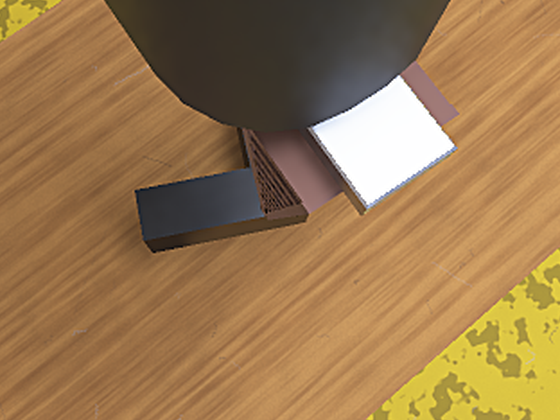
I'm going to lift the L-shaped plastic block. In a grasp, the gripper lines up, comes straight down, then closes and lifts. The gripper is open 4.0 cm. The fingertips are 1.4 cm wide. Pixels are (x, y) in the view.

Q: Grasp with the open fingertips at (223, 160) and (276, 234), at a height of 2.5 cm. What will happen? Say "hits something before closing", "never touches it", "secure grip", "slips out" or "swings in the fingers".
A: secure grip
